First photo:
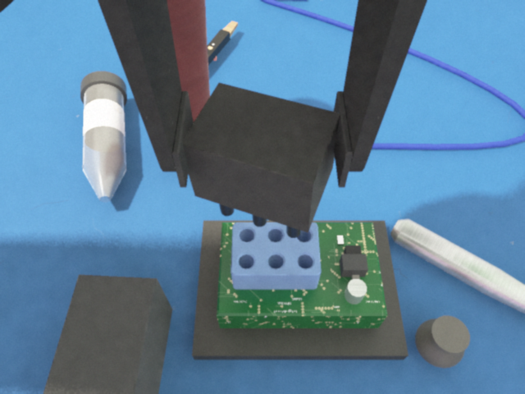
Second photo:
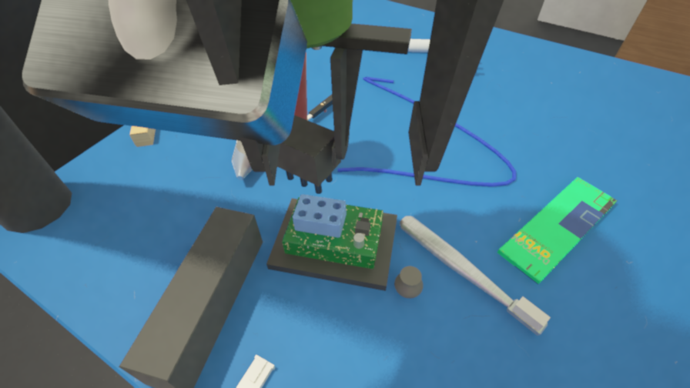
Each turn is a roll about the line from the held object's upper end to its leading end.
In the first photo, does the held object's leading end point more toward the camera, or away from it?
away
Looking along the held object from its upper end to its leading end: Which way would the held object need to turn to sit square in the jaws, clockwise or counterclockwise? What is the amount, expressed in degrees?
counterclockwise, 21.6°
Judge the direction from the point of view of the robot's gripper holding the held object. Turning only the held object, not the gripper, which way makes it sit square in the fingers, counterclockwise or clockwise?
counterclockwise
